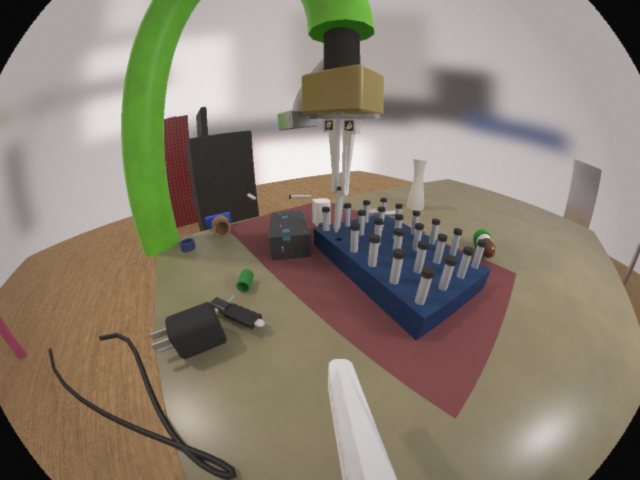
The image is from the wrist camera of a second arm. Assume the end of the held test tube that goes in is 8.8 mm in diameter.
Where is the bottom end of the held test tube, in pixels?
(336, 232)

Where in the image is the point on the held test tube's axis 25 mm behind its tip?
(338, 212)

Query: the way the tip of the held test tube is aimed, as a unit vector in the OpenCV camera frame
[-0.11, 0.98, 0.16]

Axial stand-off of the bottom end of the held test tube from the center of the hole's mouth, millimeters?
7.8 mm

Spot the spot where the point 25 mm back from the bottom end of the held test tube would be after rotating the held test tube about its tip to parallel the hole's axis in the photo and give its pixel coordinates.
(336, 213)

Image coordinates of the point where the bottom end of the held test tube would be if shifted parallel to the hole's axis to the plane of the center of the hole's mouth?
(335, 238)

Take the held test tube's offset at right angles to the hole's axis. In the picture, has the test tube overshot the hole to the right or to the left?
It has overshot to the left.

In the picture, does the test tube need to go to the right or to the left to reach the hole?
It needs to go to the right.

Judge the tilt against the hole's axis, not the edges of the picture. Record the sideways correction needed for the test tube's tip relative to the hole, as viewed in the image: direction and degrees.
Right, 6°

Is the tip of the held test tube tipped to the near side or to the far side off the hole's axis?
Near side

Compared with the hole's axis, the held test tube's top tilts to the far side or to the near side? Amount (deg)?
17 degrees to the far side

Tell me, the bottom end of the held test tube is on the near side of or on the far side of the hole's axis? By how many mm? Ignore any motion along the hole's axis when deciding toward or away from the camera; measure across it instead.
Hard to tell from this view: somewhere between 1.0 mm to the far side and 14.0 mm to the far side. I'd look again from closer, or from another side.
